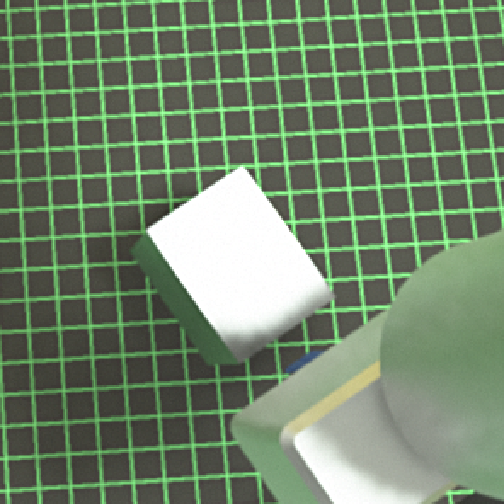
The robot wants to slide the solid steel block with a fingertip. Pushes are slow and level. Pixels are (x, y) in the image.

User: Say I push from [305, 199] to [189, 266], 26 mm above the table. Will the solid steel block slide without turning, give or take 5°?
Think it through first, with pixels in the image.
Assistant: In the image, it goes mostly left.
The center of mass is at [224, 272]. Projected to the push's height, it's at [220, 274].
The push's line passes above the center of mass.
Pushing left, above the center of mass, turns it counterclockwise.
Answer: No
